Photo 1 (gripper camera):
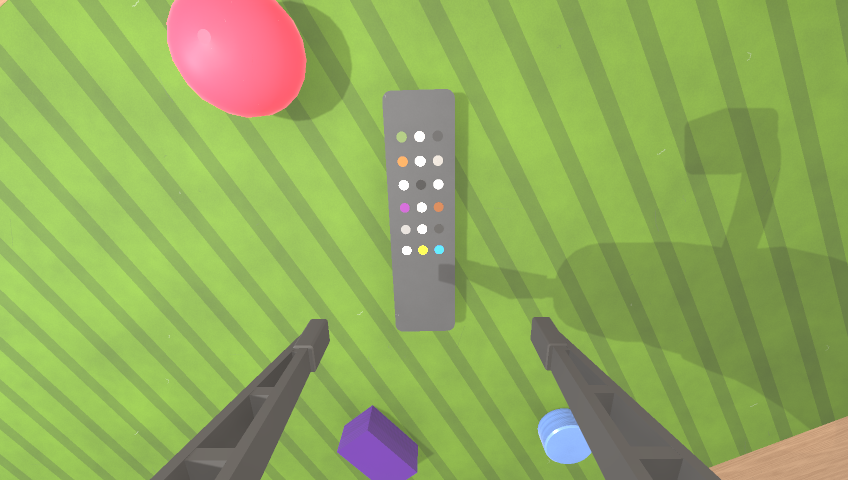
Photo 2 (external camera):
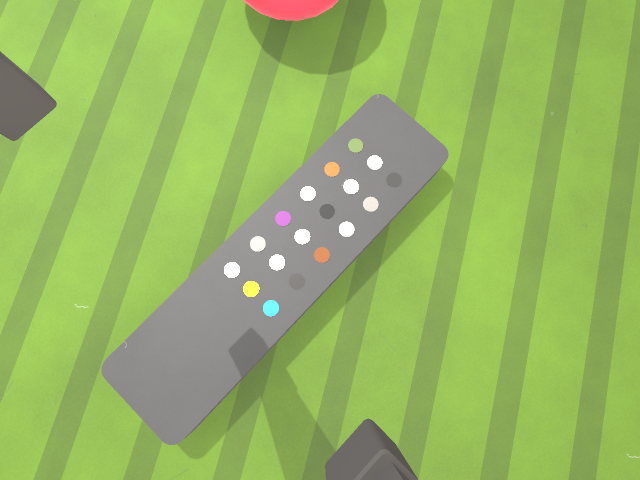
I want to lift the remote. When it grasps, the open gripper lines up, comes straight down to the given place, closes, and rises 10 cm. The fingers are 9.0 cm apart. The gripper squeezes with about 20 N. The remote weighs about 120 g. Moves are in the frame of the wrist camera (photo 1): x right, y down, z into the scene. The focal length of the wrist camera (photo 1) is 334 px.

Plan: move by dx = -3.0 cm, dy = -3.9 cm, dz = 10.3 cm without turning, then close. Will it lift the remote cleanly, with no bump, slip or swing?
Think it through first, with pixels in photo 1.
Open fingertips: (328, 242) and (447, 240)
Their height above the table: 1.2 cm
Way in: a finger hits the remote at (454, 250).
Answer: No.
